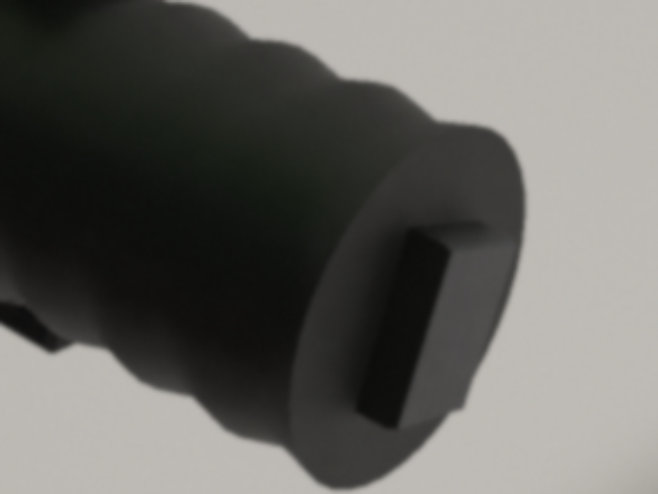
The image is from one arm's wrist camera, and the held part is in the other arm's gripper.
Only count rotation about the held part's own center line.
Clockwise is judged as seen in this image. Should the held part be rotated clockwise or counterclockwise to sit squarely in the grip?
Counterclockwise

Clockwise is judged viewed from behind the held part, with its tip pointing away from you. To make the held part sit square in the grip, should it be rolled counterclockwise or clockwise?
Clockwise
